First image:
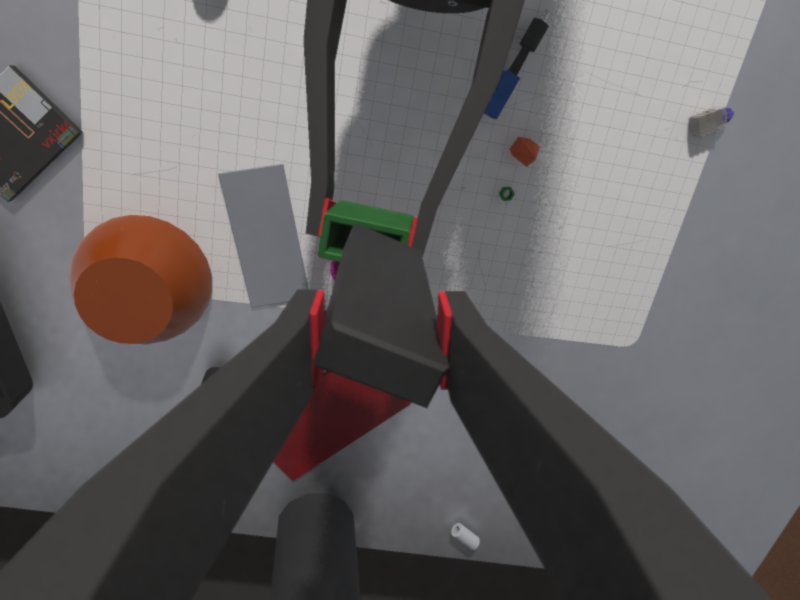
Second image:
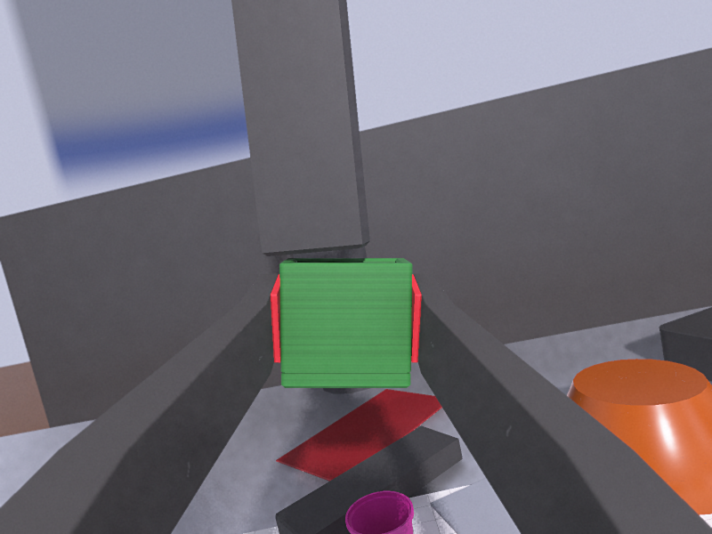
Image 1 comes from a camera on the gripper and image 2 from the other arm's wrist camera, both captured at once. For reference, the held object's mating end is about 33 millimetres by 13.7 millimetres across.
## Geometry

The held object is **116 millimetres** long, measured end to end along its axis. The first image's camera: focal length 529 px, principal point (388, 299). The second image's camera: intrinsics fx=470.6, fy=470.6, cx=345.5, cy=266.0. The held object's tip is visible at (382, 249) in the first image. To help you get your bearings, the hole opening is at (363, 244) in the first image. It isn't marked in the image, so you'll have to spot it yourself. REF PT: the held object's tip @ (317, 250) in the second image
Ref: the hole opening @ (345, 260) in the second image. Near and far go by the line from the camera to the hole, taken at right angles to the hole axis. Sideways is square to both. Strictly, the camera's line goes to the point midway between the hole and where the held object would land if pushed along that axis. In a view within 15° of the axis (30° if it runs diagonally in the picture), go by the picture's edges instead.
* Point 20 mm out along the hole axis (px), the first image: (356, 255)
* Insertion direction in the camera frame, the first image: [0.09, -0.34, 0.94]
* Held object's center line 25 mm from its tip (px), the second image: (309, 173)
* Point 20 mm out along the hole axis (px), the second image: (345, 199)
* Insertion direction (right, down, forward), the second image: [0.00, 1.00, 0.10]
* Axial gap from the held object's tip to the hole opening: 3.2 mm
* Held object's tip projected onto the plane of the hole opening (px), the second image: (317, 260)
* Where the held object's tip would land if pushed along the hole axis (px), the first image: (382, 247)
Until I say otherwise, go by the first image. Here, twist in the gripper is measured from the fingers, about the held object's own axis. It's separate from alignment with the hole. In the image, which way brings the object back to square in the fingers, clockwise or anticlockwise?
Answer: anticlockwise
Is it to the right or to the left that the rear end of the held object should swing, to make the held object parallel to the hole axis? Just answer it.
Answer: Left
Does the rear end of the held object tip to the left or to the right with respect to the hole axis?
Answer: Right
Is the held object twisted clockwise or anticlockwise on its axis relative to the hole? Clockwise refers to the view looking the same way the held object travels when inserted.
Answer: Clockwise
